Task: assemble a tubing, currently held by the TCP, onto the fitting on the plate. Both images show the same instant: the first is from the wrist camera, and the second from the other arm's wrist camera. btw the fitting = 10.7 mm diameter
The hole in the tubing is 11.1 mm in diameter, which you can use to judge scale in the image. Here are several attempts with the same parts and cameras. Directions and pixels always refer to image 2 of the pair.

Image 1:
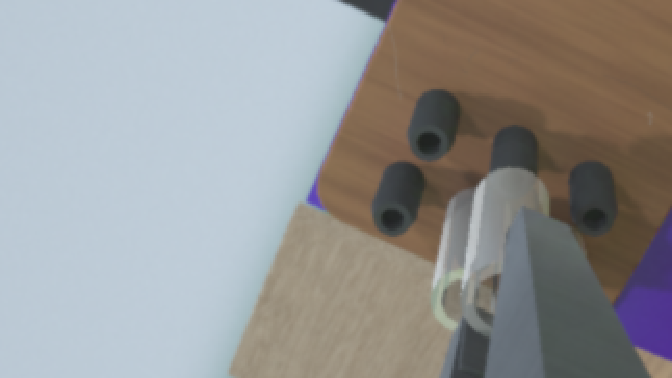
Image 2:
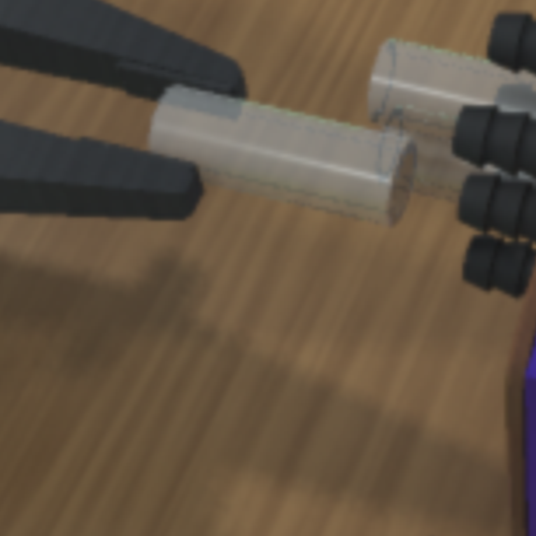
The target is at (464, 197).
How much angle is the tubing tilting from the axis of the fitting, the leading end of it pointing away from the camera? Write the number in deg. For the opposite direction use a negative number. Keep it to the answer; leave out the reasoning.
0.0
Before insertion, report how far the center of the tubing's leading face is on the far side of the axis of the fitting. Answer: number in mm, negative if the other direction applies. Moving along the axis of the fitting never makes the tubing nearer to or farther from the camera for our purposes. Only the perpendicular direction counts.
0.0
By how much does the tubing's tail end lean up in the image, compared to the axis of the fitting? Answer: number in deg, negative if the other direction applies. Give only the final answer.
0.0
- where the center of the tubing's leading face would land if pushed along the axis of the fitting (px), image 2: (464, 197)

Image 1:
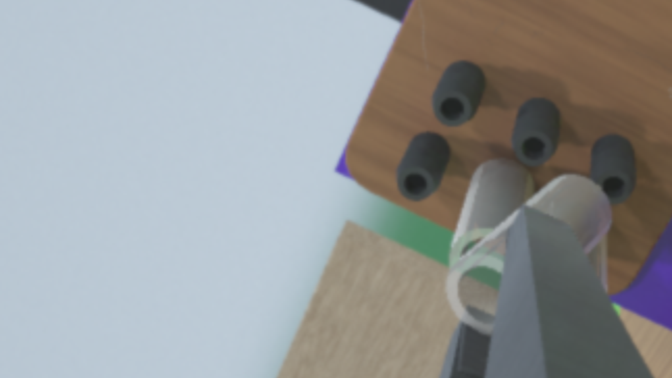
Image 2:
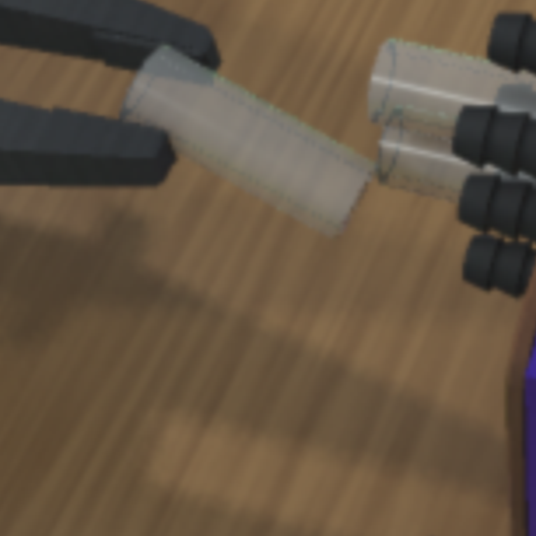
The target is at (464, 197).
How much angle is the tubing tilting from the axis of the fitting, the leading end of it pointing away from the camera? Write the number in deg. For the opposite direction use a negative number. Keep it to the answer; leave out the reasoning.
11.6
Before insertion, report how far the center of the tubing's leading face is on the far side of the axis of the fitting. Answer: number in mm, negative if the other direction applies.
10.3
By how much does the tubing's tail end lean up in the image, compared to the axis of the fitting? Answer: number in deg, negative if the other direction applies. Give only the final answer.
16.3
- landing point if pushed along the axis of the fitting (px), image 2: (468, 229)

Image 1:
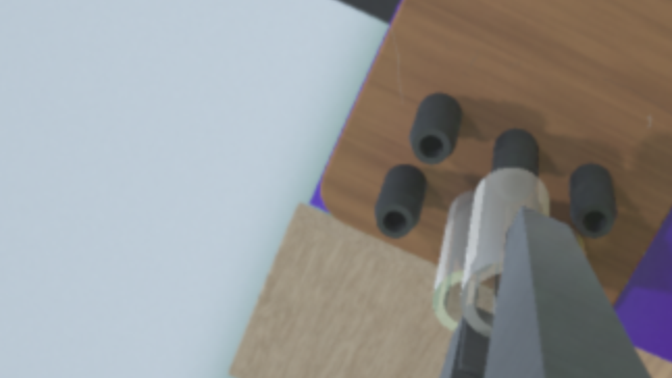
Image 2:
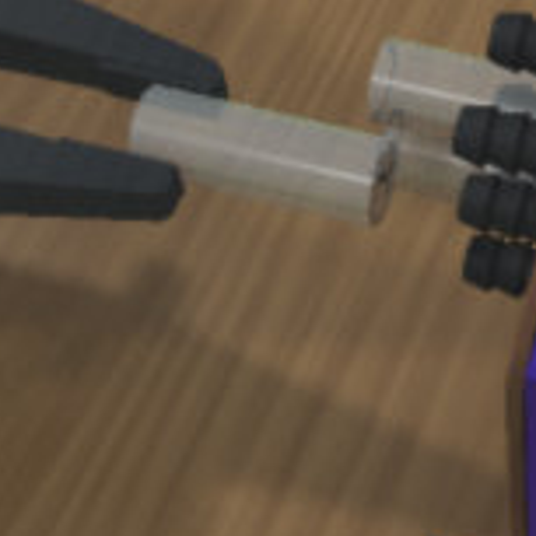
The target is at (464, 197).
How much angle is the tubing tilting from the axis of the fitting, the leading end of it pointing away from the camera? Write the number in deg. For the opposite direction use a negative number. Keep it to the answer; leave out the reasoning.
0.0
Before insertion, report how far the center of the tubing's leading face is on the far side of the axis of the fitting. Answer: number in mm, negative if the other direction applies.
-1.6
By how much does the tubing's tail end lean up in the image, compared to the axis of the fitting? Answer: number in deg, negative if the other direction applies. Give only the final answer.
0.0
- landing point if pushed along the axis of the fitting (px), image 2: (461, 202)

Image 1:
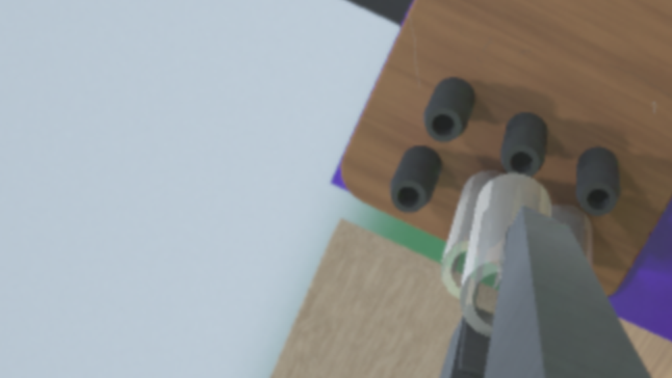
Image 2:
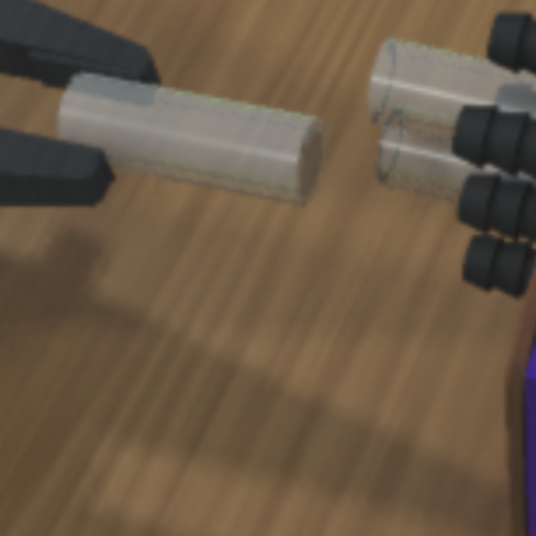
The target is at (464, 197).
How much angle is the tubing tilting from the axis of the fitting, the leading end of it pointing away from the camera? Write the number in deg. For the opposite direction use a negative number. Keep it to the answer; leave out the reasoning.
0.0
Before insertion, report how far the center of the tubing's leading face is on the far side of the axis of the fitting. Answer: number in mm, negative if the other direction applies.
0.0
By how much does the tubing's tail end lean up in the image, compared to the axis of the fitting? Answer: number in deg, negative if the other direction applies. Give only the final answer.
-1.9
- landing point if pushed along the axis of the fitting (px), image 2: (464, 197)
